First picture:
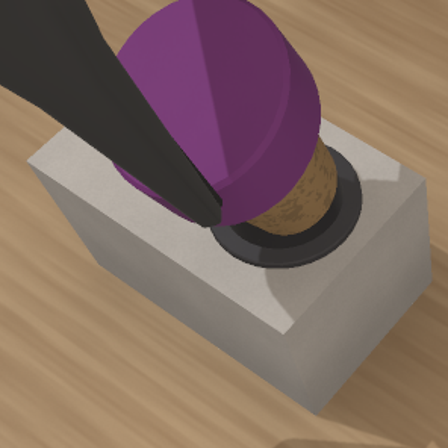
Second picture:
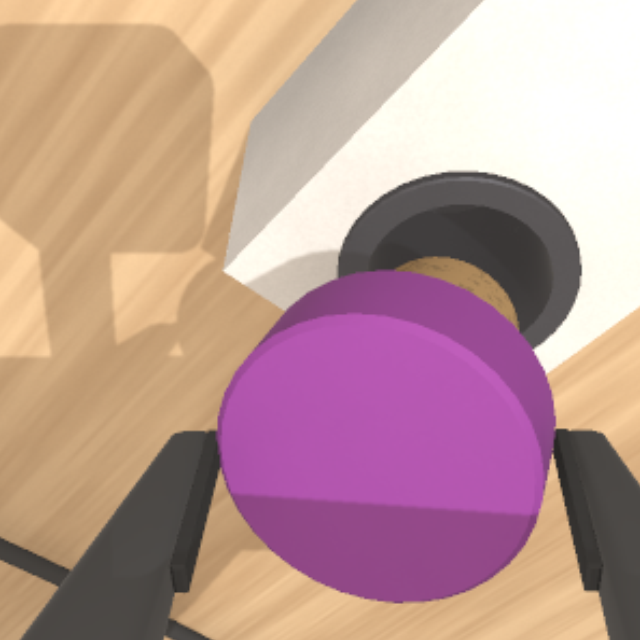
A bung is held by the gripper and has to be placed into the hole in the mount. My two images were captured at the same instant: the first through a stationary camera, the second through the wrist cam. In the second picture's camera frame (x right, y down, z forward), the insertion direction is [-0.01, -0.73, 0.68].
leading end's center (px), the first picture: (289, 185)
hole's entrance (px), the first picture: (283, 198)
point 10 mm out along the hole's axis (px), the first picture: (275, 172)
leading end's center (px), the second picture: (441, 331)
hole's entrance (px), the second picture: (459, 284)
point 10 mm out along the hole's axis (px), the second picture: (461, 322)
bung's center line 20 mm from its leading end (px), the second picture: (415, 384)
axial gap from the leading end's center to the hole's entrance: 0.0083 m
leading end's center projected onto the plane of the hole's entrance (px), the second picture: (440, 299)
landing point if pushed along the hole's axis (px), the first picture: (295, 206)
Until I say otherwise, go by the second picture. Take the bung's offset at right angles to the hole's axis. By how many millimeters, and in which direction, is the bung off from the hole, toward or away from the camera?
3.0 mm away from the camera
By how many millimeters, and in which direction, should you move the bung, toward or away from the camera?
3.0 mm toward the camera
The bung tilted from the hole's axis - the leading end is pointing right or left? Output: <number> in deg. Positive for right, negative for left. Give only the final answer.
12
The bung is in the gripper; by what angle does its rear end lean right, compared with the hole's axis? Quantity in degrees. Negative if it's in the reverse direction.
-12
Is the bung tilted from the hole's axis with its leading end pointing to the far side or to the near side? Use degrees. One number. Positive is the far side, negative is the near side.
17
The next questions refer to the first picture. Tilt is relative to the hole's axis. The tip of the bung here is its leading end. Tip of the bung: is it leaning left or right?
Right.
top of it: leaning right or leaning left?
left
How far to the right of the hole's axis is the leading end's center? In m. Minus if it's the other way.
0.0026
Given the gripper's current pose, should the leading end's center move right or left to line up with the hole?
left
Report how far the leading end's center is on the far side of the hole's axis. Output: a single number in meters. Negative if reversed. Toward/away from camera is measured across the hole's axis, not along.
-0.0037
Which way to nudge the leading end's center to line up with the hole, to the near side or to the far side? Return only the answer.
far side
